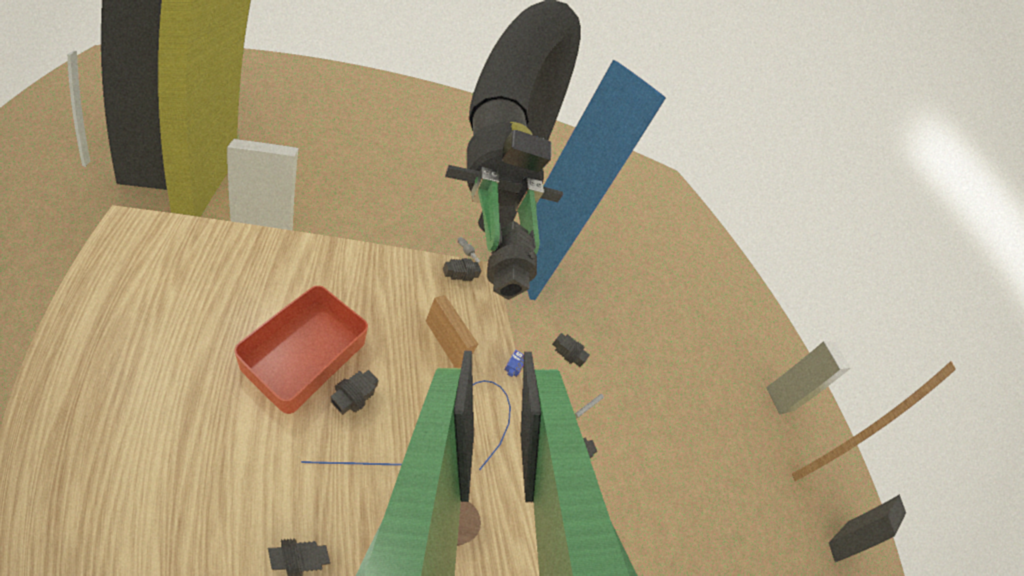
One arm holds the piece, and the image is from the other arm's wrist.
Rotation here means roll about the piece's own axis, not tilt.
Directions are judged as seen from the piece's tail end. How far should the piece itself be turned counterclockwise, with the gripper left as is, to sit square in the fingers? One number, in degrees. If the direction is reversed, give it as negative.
-23

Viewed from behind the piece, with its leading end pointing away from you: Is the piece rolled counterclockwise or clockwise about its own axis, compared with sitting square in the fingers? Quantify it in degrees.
counterclockwise, 23 degrees

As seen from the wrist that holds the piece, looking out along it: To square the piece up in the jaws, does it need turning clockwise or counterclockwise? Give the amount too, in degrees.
clockwise, 23 degrees
